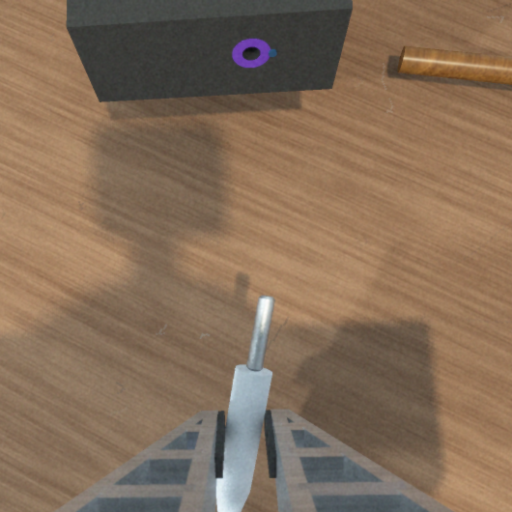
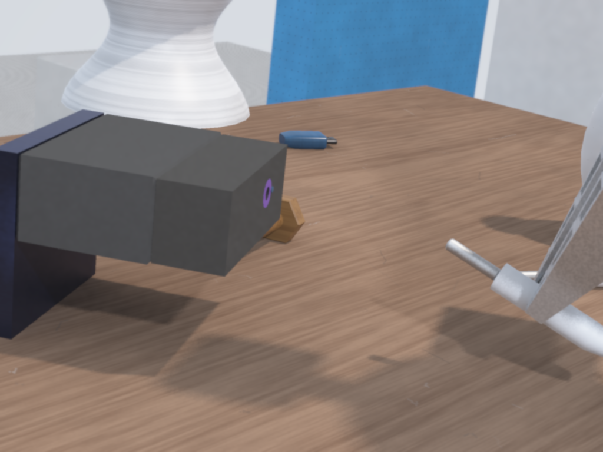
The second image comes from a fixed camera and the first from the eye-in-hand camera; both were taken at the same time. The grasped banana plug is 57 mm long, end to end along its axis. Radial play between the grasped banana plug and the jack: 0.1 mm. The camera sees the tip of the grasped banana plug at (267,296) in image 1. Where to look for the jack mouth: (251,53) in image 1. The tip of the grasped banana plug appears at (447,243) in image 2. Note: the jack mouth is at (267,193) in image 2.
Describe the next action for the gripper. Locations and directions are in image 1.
Swing the grasped banana plug's back end 12° right and 21° to the near side, pivoting on its leading end. Shift the grasped banana plug 2.0 mm left and 6.7 mm to the near side. Then guide it straight in.
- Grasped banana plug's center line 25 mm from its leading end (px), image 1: (249,397)
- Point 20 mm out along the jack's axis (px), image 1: (253,133)
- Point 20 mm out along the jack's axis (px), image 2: (330,204)
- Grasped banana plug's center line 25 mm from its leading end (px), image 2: (518,289)
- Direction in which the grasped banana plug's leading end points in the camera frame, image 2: [-0.80, -0.54, 0.25]
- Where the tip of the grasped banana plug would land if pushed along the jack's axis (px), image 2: (267,211)
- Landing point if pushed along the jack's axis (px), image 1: (260,73)
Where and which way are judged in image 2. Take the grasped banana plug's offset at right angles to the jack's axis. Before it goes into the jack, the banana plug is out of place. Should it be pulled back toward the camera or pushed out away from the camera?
Pulled back
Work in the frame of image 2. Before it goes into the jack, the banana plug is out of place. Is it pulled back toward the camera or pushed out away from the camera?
Pushed out
